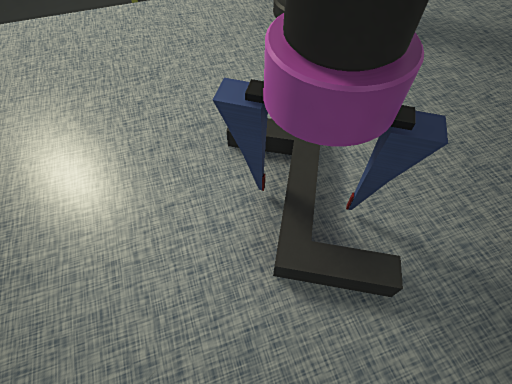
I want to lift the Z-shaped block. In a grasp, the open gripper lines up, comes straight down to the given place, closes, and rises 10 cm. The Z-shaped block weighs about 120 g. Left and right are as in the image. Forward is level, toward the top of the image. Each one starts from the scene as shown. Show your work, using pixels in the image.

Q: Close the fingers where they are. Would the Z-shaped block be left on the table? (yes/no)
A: Open fingertips: (264, 189) and (346, 207)
Their height above the table: 7 mm
Way in: clear.
The fingers overlap it by 14 mm from their tips.
Width at the pads: 23 mm
Once gripped, the pads press on it about 5° from head-on.
Weight: about 120 g
Center of mass: (300, 192), 3 mm horizontally from the middle of where it's gripped
The pads can hold that.
Answer: no

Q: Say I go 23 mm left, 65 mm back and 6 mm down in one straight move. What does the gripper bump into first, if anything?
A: Path of the gripper's tip: (304, 198) to (280, 276)
Height above the table: 7 mm to 2 mm
After 40 mm, a finger hits the Z-shaped block at (352, 248).
Answer: The Z-shaped block

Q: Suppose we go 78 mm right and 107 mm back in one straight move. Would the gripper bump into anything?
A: Path of the gripper's tip: (304, 198) to (437, 335)
Height above the table: 7 mm to 7 mm
After 27 mm, a finger hits the Z-shaped block at (285, 199).
Answer: Yes

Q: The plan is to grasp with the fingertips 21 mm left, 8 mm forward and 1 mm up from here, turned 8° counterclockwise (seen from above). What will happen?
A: Open fingertips: (238, 185) and (320, 193)
Their height above the table: 8 mm
Way in: clear.
The fingers overlap it by 13 mm from their tips.
Width at the pads: 23 mm
Once gripped, the pads press on it head-on.
Weight: about 120 g
Center of mass: (300, 192), 3 mm horizontally from the middle of where it's gripped
The pads can hold that.
Answer: It's held firmly, and lifts cleanly.
